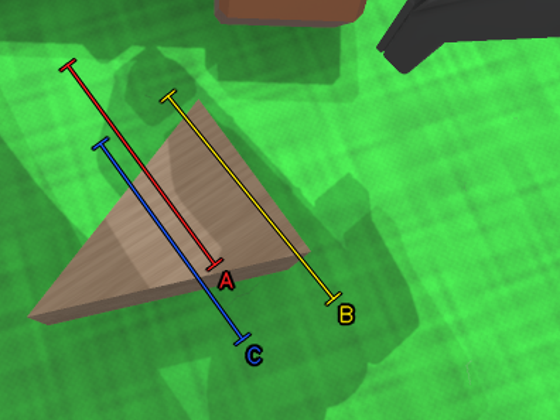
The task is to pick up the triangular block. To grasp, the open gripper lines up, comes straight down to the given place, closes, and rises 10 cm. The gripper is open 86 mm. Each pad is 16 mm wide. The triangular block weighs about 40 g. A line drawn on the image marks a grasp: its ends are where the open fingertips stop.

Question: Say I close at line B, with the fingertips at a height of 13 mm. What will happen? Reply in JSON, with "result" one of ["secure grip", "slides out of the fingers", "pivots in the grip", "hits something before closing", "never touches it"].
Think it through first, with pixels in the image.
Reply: Open fingertips: [168, 96] and [333, 298]
Way in: clear.
The fingers overlap it by 17 mm from their tips.
Width at the pads: 56 mm
Once gripped, the pads press on it head-on.
Weight: about 40 g
Center of mass: [179, 231], 24 mm horizontally from the middle of where it's gripped
The pads can hold that.
Answer: {"result": "secure grip"}
